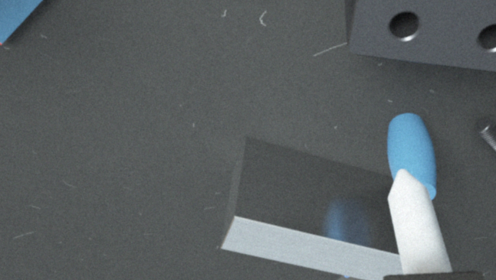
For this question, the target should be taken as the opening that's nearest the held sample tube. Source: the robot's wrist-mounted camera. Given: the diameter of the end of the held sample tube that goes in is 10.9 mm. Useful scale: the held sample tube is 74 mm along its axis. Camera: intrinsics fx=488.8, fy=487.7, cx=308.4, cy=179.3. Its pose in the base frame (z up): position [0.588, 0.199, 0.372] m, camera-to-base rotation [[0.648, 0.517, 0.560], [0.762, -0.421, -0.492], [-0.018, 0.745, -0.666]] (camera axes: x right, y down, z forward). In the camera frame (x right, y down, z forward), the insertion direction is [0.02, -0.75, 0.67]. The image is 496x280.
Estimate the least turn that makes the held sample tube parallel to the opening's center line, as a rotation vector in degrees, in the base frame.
[5, 2, 0]

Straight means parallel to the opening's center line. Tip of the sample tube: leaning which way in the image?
Left

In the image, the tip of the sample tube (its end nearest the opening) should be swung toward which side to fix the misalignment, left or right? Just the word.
right

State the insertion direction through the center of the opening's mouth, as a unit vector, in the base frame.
[0.00, 0.00, -1.00]

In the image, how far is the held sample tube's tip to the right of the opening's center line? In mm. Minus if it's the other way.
-9

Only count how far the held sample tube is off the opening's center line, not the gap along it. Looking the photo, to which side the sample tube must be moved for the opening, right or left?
Right

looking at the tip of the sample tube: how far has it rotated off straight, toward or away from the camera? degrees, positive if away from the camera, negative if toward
+4°

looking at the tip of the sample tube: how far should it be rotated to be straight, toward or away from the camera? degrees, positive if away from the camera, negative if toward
-4°

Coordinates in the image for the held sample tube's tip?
x=402, y=172

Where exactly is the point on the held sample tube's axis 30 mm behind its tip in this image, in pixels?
x=423, y=257

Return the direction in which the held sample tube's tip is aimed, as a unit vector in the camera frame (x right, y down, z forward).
[-0.03, -0.69, 0.73]

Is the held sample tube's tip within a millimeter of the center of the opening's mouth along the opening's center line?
No

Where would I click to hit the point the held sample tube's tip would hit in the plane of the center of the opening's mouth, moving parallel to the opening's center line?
x=380, y=26
